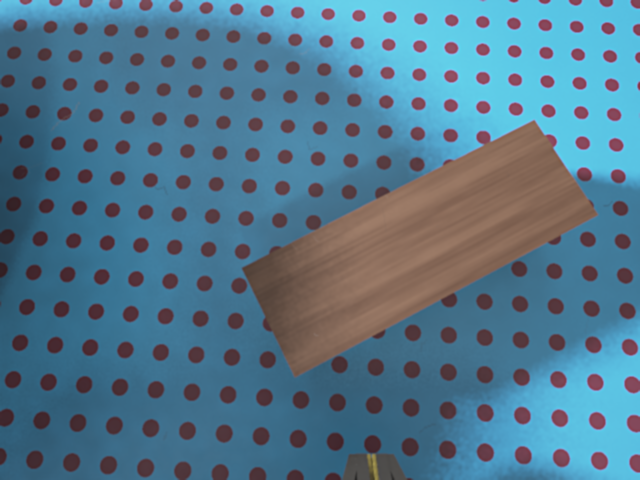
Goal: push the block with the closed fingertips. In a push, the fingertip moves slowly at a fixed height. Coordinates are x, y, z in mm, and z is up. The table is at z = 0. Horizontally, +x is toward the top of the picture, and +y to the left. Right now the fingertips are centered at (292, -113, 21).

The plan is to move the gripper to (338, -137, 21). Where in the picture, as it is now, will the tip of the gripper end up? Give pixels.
(470, 264)

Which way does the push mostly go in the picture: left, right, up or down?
up

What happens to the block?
It slides, and turns counterclockwise by about 10° (seen from above).
